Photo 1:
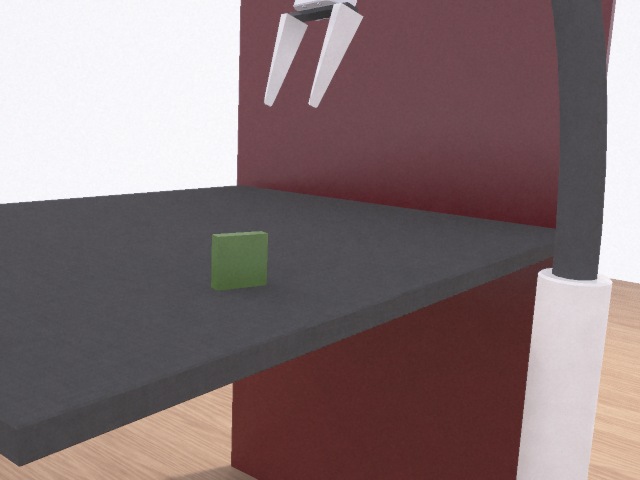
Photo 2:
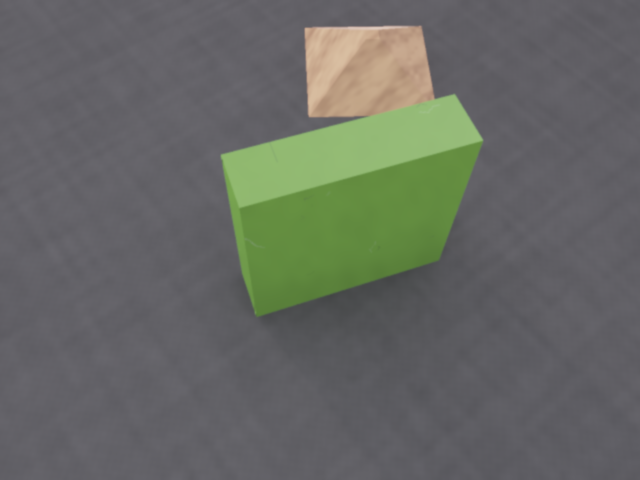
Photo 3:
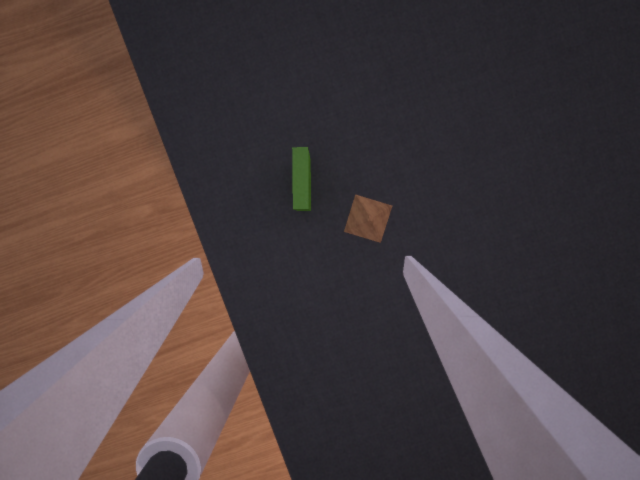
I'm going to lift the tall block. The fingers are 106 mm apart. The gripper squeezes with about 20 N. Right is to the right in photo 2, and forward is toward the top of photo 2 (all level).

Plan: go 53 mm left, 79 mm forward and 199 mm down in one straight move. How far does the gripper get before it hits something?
All the way
